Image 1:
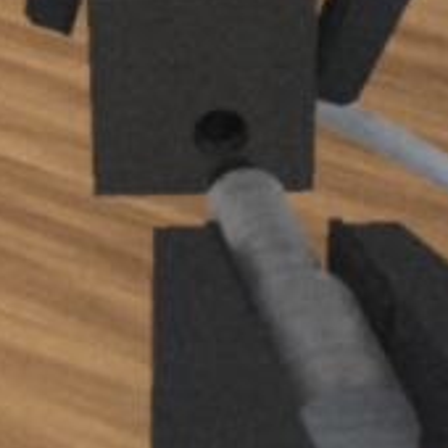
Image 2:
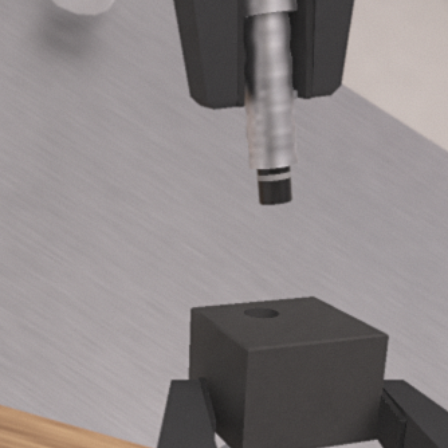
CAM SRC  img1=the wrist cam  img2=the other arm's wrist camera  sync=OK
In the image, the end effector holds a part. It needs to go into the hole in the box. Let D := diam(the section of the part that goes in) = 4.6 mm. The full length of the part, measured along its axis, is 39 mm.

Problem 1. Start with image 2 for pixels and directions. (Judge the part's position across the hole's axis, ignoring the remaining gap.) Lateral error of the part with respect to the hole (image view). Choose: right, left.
Right
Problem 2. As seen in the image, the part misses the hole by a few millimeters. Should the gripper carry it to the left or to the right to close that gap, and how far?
To the left, 1.0 mm
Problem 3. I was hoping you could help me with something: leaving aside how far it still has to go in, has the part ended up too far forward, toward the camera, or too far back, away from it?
forward
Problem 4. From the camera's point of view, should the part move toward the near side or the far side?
Toward the far side.
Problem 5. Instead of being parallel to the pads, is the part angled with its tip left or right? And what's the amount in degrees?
1.5° right
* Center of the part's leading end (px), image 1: (233, 180)
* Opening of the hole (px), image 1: (221, 135)
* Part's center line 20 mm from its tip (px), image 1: (285, 295)
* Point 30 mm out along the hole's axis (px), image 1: (245, 272)
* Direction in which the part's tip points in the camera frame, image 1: [-0.07, -0.42, 0.90]
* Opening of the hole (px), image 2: (261, 313)
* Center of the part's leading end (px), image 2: (275, 202)
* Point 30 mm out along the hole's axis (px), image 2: (274, 99)
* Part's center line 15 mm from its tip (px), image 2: (268, 88)
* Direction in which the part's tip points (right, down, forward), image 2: [0.13, 0.93, 0.34]
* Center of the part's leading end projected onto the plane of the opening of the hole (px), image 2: (268, 317)
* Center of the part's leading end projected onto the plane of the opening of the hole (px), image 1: (221, 113)
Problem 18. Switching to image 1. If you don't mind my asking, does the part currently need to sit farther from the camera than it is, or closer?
farther
